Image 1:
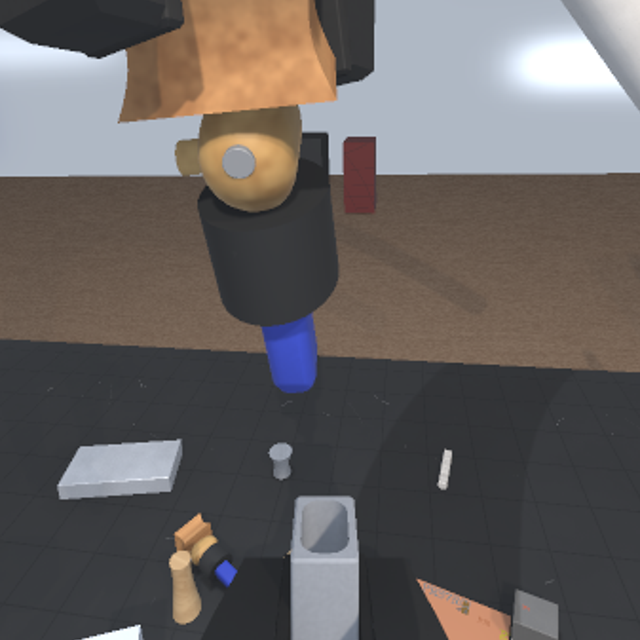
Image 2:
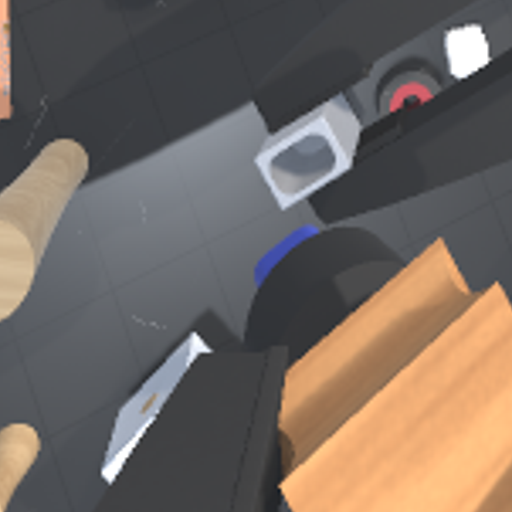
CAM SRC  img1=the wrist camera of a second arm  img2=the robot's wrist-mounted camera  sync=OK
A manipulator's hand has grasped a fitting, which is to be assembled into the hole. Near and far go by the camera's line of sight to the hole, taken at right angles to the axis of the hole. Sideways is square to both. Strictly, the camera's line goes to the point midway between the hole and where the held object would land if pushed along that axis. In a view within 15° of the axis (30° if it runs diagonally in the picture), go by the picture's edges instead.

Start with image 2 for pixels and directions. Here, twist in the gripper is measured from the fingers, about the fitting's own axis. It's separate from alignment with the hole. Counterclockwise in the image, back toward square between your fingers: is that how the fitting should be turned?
No
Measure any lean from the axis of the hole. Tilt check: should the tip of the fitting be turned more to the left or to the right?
right
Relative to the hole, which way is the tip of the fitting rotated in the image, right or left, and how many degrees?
Left, 19 degrees
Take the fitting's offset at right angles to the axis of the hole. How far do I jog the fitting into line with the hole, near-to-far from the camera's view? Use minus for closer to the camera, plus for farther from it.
-2.7 mm
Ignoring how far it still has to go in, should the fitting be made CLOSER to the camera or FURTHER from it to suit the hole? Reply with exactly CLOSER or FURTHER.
CLOSER
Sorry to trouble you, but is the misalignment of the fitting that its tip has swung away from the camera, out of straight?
Yes
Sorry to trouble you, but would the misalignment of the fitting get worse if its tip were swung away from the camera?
Yes
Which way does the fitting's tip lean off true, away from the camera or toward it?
Away
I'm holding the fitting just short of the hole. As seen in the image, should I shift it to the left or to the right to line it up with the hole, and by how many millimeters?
To the left, 3.2 mm
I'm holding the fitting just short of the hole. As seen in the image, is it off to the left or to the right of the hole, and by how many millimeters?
To the right, 3.2 mm
